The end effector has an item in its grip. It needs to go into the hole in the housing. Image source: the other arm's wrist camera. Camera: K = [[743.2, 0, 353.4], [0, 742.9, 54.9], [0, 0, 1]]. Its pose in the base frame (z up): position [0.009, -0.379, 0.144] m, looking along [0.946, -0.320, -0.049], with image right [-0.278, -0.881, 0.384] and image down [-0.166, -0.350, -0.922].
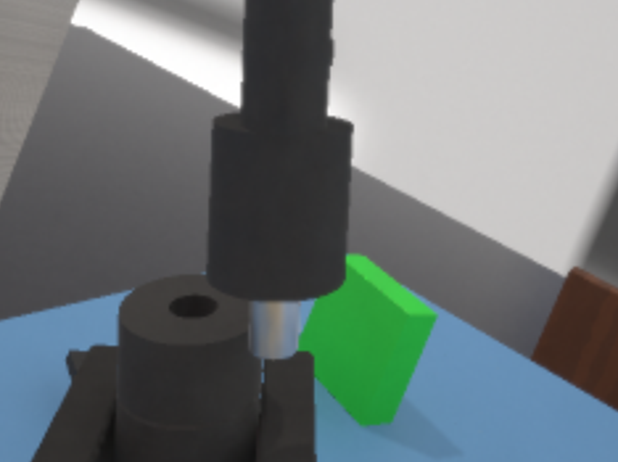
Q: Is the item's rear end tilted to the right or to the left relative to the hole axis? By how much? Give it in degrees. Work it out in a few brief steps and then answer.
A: Tip at (273, 348)
20 mm back along its center line: (284, 98)
If it were straight, that would be at (288, 102)
The difference has a component of 2.3 px to the left
At about 13.12 px/mm, that's 2.3 / 13.12 = 0.2 mm
Its rear end leans asin(0.2 / 20) = 1° that way, so its tip points to the right
Answer: Left, 1 deg
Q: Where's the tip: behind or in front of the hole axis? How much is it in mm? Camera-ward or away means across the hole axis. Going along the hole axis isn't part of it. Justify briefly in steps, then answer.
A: Tip at (273, 348), hole at (193, 306)
Gap along the axis ≈ 0.3 mm
Pushed straight in, it lands at (272, 351)
Its miss has a component of 45.4 px toward the viewer
Scale that way ≈ 6.21 px/mm
Offset = 45.4 / 6.21 = 7.3 mm
Answer: In front, 7.3 mm
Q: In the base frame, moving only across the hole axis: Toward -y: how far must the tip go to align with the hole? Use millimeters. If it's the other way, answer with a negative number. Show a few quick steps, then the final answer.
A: Move to the right ≈ -6.7 mm, along [-0.15, -0.93, 0.33]
Move away from the viewer ≈ 7.3 mm, along [0.99, -0.14, 0.05]
y: -6.7 × -0.93 + 7.3 × -0.14 = 5.2 mm
Answer: -5.2
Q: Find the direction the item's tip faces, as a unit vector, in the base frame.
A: [-0.08, -0.33, -0.94]
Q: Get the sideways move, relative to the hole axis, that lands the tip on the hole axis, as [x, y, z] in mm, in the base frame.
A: [8.2, 5.3, -1.8]
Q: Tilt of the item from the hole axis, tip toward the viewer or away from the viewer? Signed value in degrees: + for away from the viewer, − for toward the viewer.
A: -4
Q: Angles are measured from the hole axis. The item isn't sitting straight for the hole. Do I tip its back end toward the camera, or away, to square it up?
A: Toward
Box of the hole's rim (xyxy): [168, 294, 218, 318]
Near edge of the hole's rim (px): (191, 318)
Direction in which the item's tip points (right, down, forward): [-0.05, 1.00, 0.08]
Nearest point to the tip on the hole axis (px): (193, 303)
